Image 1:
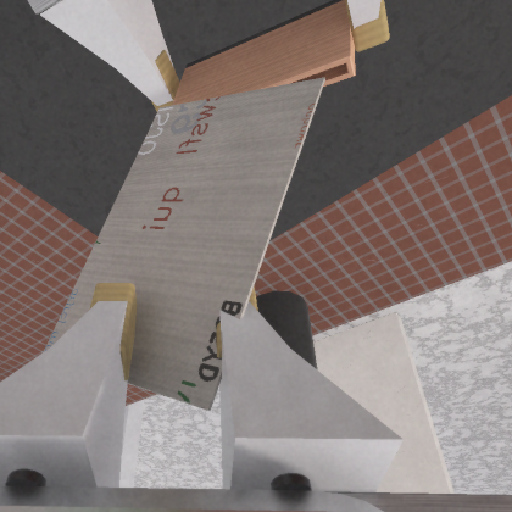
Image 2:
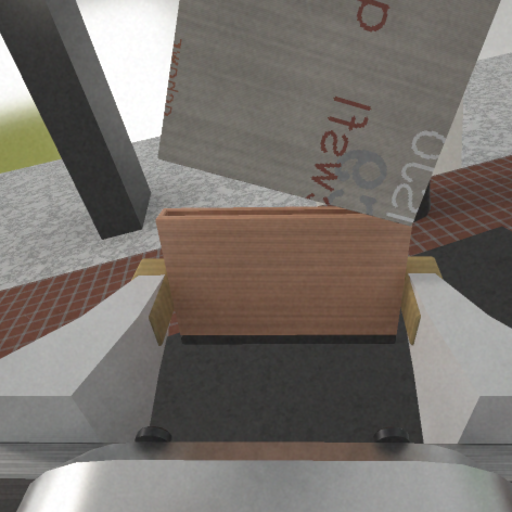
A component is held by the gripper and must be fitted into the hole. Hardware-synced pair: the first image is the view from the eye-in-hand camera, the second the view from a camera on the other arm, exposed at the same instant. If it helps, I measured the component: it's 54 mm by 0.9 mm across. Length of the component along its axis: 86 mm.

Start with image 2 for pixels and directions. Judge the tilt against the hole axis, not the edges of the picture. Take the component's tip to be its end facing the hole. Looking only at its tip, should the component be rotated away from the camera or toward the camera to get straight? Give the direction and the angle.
Away from the camera, 8°
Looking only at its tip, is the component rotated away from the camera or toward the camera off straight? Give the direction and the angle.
Toward the camera, 8°
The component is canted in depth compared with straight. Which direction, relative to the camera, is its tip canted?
Toward the camera
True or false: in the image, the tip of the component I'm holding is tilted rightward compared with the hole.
False
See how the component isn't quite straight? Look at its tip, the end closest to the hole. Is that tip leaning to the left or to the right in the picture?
Left
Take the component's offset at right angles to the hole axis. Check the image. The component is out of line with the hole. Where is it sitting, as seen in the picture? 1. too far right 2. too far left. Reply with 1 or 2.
1
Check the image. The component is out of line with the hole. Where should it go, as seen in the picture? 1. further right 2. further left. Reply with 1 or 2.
2
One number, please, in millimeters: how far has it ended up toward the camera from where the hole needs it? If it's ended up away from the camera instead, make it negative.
+8.6 mm
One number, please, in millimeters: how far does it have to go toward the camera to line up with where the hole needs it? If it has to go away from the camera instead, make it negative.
-8.6 mm
